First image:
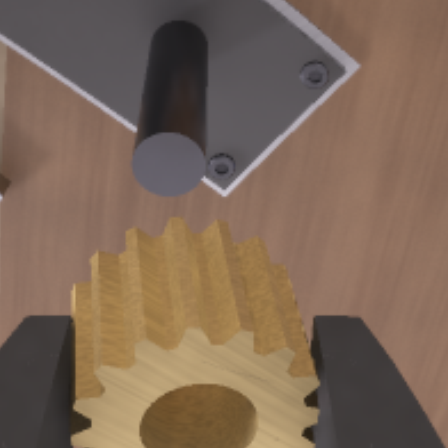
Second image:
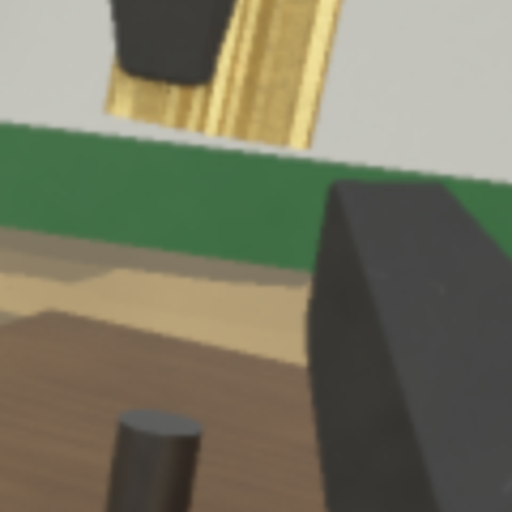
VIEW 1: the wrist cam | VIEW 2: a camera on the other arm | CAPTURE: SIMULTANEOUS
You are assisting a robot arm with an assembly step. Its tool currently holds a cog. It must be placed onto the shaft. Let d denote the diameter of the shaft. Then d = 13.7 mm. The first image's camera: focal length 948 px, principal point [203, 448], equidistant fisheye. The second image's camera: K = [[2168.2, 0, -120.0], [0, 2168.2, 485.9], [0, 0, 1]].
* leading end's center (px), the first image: [182, 311]
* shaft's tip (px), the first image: [168, 165]
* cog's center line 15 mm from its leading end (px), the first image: [192, 380]
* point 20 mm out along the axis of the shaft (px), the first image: [163, 222]
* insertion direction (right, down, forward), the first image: [0.01, -0.72, 0.70]
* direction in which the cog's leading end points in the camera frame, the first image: [-0.11, -0.72, 0.69]
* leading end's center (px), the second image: [206, 130]
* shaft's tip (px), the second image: [160, 422]
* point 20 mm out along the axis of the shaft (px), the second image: [178, 300]
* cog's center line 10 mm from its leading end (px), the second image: [219, 65]
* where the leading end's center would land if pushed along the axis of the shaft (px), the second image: [163, 416]
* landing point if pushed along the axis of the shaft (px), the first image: [189, 159]
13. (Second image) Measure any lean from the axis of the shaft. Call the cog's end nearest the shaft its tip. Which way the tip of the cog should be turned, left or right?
It should be turned to the right.
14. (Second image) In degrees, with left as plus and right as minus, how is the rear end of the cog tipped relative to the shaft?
-3°
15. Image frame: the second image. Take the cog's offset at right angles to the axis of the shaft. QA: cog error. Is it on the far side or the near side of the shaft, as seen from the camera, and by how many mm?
Far side, 4.0 mm
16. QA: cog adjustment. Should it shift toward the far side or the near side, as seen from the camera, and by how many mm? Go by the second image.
Near side, 4.0 mm
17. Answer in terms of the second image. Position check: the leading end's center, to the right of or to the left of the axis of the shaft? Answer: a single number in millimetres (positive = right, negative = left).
+0.3
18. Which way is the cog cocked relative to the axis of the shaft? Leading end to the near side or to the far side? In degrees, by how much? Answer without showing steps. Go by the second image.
6° to the near side
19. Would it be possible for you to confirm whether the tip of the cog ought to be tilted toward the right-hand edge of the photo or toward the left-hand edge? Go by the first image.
It ought to be tilted toward the right-hand edge.
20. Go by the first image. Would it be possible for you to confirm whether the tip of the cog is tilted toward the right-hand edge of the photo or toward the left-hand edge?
It is tilted toward the left-hand edge.
